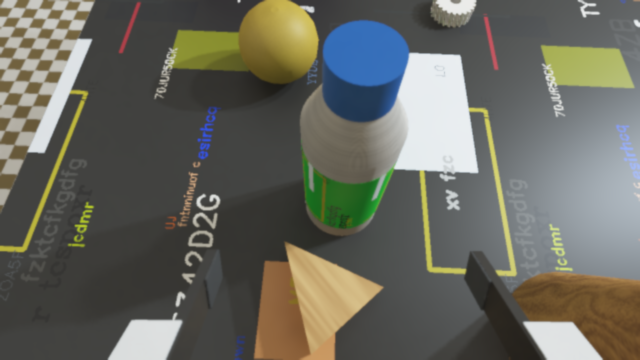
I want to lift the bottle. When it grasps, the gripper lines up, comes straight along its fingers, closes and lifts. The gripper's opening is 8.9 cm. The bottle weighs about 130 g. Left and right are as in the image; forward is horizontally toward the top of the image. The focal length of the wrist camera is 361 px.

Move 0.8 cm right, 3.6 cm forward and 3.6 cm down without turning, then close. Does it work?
No
